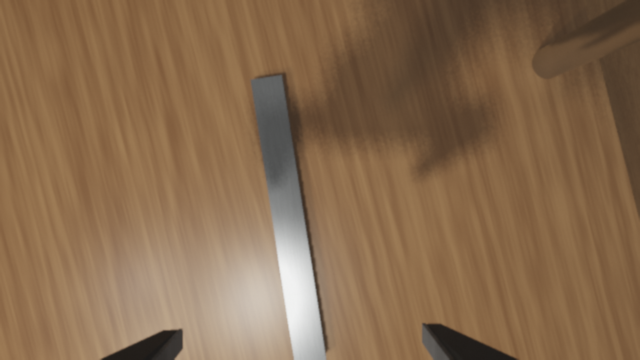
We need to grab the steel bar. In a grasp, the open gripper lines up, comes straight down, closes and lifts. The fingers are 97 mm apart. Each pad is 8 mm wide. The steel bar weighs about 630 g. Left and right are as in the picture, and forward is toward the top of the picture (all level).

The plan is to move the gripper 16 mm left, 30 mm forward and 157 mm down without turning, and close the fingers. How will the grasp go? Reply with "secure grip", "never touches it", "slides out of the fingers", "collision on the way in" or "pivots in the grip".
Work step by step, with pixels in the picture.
Open fingertips: [230, 221] and [347, 219]
Their height above the table: 8 mm
Way in: clear.
The fingers overlap it by 6 mm from their tips.
Width at the pads: 26 mm
Once gripped, the pads press on it about 10° from head-on.
Weight: about 630 g
Center of mass: [289, 219], 1 mm horizontally from the middle of where it's gripped
The pads can hold that.
Answer: secure grip

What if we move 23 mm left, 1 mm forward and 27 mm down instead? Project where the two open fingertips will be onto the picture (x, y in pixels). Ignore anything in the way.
[155, 312] and [357, 308]

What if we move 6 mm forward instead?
[182, 322] and [421, 317]
